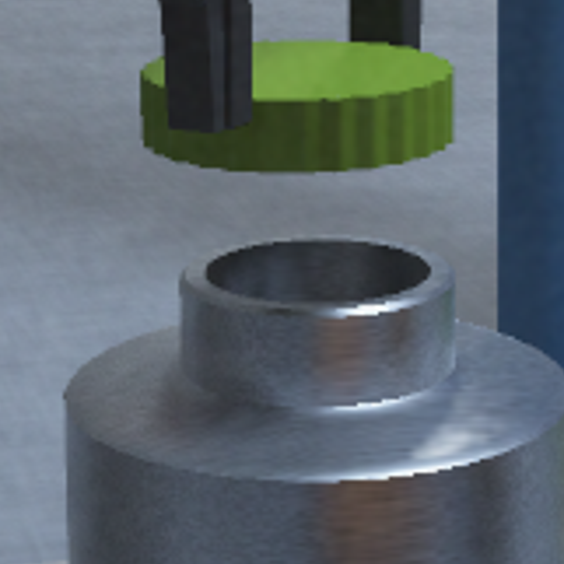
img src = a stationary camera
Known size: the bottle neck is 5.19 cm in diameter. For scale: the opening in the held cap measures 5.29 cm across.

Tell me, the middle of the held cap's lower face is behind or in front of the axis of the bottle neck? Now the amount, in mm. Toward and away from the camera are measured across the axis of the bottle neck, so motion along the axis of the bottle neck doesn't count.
Unclear from this view: somewhere between 7.0 mm in front and 3.0 mm behind. I'd look again from closer, or from another side.
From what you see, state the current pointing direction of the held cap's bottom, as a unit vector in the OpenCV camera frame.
[0.00, 0.99, 0.15]
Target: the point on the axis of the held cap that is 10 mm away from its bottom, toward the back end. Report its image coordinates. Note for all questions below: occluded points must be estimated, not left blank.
(297, 83)
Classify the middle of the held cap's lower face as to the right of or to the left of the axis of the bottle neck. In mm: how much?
3.4 mm left
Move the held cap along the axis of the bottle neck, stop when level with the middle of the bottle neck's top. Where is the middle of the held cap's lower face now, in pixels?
(299, 275)
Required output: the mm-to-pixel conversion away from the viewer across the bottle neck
1.5
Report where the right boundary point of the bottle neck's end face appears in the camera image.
(450, 268)
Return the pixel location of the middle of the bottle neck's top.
(317, 270)
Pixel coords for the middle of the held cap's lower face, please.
(298, 136)
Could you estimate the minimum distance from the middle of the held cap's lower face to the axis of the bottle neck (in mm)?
4.9
